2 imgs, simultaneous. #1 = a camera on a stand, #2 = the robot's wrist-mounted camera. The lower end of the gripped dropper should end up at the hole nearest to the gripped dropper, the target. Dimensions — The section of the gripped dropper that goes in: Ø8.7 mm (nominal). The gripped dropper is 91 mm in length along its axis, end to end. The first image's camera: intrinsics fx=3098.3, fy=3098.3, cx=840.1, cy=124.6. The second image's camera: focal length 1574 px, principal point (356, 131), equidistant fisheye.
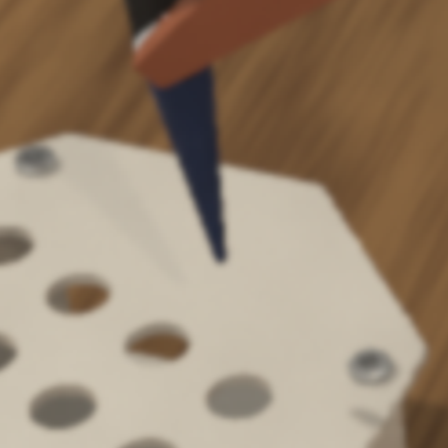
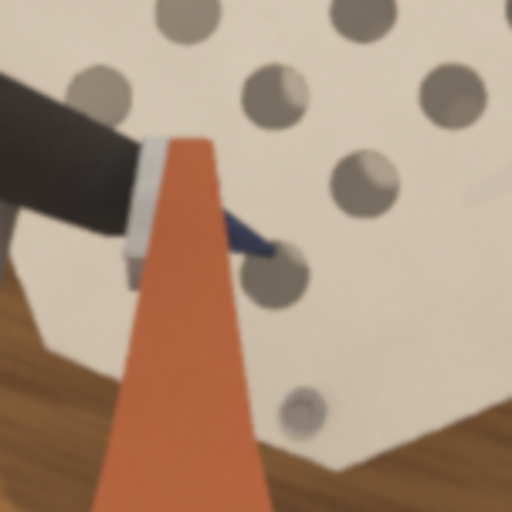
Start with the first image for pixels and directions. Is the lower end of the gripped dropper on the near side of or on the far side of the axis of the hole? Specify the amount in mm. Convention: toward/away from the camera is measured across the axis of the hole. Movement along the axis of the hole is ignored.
Far side, 1 mm
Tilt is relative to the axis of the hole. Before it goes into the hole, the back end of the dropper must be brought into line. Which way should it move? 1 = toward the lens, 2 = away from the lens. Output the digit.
2
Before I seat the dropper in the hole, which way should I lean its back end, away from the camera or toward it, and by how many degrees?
Away from the camera, by 15 degrees.
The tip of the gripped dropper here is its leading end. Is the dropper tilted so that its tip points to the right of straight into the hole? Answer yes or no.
yes
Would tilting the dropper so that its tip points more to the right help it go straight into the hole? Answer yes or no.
no
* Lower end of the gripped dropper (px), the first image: (220, 258)
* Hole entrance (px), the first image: (239, 396)
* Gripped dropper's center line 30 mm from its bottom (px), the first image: (190, 120)
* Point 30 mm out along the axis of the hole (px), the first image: (217, 226)
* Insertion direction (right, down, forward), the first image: [-0.02, 0.80, 0.61]
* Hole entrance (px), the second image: (274, 274)
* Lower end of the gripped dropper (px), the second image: (270, 251)
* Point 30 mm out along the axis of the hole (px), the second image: (259, 246)
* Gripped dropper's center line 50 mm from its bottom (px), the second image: (87, 175)
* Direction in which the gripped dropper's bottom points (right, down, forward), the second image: [0.26, 0.20, 0.94]
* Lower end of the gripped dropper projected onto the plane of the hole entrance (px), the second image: (280, 273)
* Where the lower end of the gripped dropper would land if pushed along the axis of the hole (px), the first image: (238, 392)
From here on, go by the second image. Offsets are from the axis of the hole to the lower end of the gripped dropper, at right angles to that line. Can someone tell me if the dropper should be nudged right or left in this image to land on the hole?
It should be nudged left.
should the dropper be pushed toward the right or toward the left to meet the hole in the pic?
toward the left
